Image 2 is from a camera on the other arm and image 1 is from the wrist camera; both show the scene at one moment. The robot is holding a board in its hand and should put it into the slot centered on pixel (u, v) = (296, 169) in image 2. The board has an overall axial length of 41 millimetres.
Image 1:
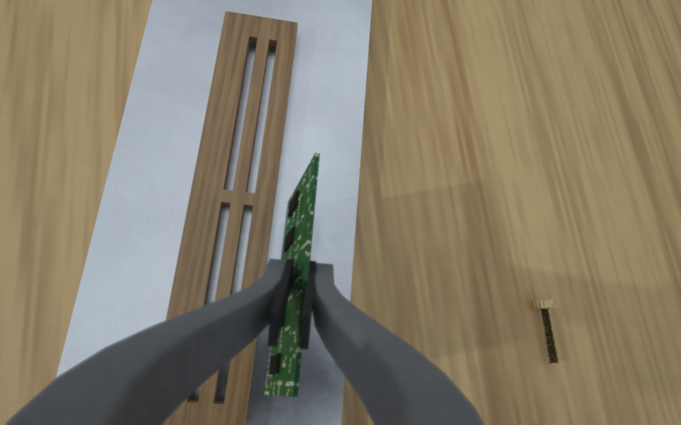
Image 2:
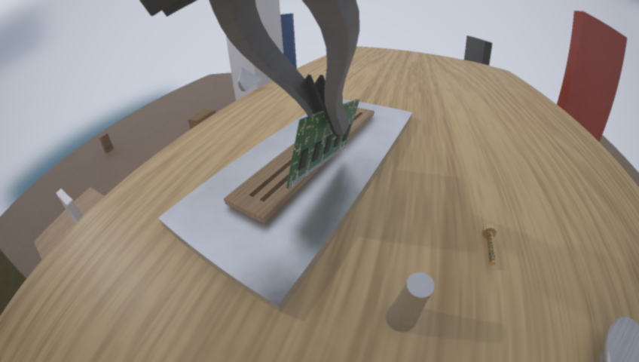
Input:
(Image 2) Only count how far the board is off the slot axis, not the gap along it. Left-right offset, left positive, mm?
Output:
-16.1 mm
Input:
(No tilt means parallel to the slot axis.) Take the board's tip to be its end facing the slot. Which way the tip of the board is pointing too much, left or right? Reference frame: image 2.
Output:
It points too much to the left.
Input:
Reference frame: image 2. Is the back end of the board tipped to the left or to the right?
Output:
right
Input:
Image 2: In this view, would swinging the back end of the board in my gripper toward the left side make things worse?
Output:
No
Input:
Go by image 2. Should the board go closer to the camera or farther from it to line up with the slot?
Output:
Farther
